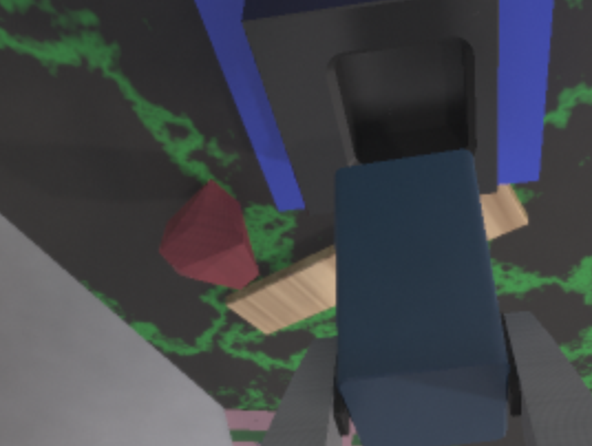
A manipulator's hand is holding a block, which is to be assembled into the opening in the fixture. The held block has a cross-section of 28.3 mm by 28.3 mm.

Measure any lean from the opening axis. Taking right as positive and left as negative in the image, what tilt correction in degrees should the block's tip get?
2°

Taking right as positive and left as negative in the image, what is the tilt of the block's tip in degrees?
-2°

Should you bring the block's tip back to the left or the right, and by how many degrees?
The right, 2°
